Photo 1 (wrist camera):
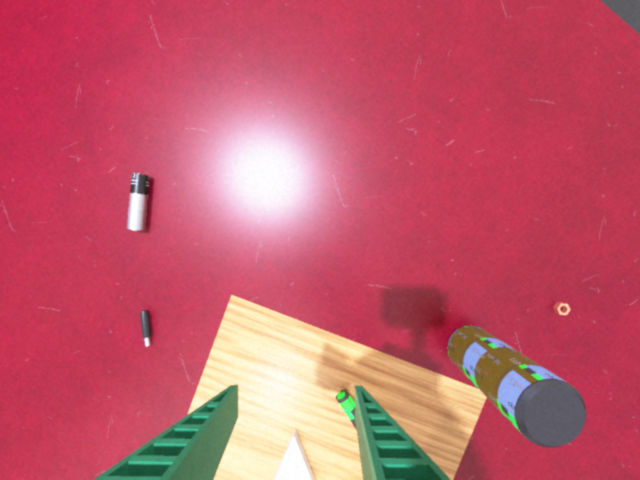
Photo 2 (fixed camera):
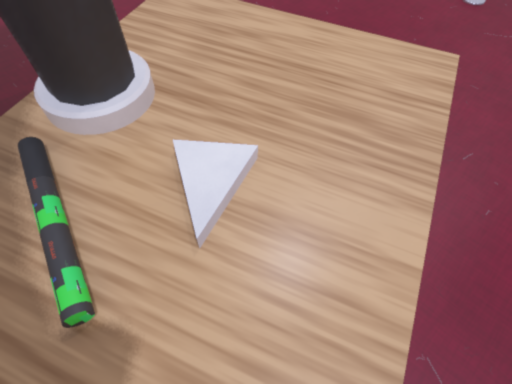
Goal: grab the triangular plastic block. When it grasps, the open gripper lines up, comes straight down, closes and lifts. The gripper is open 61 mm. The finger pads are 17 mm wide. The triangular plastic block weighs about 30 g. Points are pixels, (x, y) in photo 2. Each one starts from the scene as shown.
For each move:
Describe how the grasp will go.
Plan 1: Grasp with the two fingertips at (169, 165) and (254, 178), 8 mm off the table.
It's held firmly, and lifts cleanly.
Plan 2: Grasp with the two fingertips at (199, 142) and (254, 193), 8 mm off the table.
A finger hits the triangular plastic block on the way in.
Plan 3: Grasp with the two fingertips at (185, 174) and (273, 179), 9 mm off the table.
A finger hits the triangular plastic block on the way in.
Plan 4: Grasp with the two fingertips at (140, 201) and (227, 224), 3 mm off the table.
It's held firmly, and lifts cleanly.
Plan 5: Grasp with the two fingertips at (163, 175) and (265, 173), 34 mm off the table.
The fingers miss it, and close on air.
